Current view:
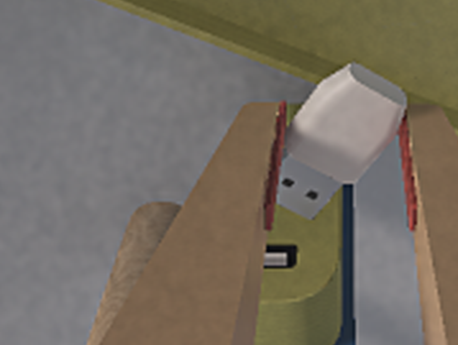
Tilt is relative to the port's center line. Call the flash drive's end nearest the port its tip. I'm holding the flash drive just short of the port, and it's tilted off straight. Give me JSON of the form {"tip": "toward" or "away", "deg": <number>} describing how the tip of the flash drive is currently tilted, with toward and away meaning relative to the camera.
{"tip": "away", "deg": 7}
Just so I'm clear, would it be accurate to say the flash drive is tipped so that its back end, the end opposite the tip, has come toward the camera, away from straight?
Yes
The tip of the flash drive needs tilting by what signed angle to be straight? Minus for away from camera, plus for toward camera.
+7°
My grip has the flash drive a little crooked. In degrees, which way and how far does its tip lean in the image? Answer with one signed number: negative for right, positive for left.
33°
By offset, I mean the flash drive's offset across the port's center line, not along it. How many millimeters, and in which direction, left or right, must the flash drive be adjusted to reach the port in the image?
5.3 mm, left
